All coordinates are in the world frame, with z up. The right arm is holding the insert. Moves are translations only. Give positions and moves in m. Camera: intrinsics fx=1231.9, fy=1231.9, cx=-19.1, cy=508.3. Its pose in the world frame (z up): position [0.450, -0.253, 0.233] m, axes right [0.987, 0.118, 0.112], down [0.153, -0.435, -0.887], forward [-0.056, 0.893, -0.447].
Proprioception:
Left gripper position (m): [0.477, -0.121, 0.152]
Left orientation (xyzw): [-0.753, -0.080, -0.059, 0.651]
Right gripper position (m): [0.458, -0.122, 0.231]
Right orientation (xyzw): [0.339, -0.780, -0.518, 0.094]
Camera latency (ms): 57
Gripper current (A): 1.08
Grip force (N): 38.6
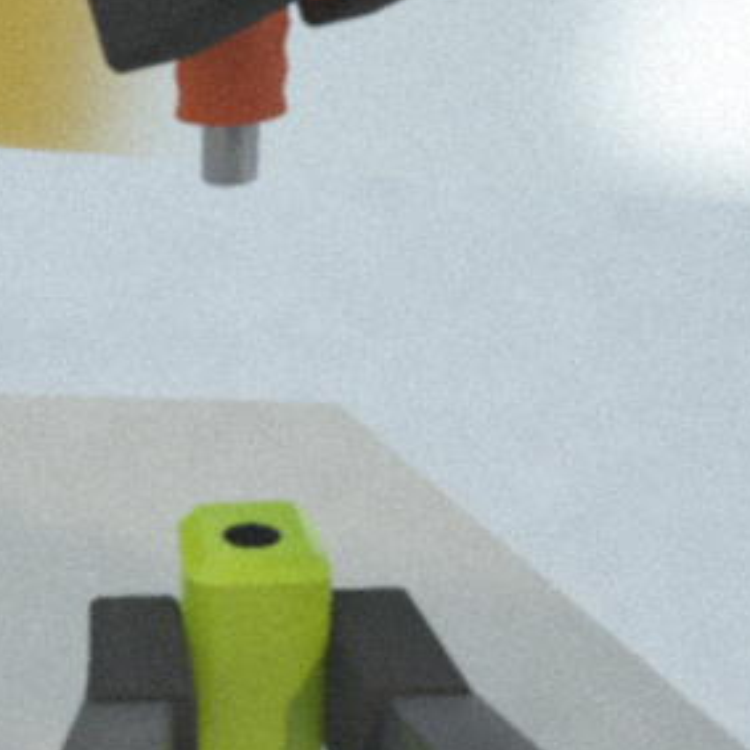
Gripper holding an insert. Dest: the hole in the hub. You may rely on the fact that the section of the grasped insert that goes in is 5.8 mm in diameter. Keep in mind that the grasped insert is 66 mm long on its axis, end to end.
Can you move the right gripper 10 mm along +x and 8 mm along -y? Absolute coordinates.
[0.468, -0.130, 0.231]
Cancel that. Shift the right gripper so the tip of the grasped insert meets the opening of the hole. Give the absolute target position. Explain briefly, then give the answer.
Now at [0.458, -0.122, 0.231]
Move by [0.010, -0.003, -0.038]
x: 0.458 + 0.010 = 0.468
y: -0.122 - 0.003 = -0.125
z: 0.231 - 0.038 = 0.193
Answer: [0.468, -0.125, 0.193]
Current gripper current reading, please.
1.08 A
